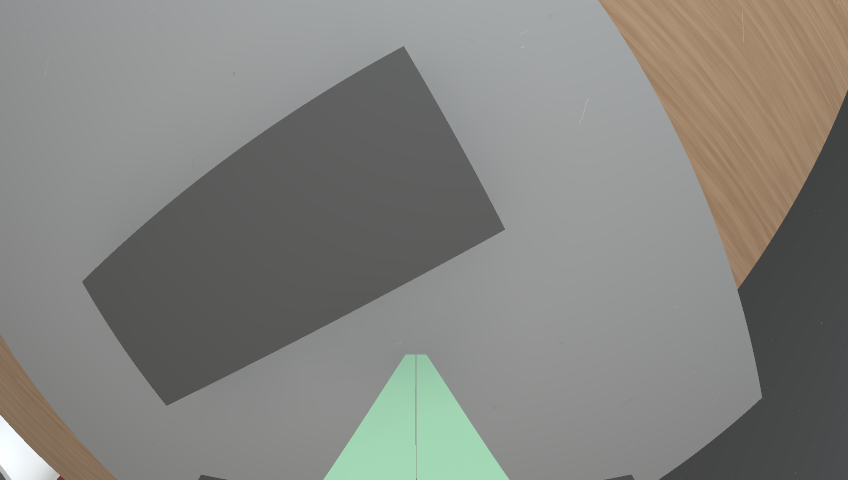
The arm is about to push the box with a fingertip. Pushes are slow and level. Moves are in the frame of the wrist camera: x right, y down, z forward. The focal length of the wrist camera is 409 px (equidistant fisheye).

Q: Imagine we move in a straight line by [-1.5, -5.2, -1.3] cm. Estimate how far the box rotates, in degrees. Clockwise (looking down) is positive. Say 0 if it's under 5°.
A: -20

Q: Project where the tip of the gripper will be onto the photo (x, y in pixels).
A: [367, 220]

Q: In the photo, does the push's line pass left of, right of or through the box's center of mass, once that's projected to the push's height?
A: Right of it
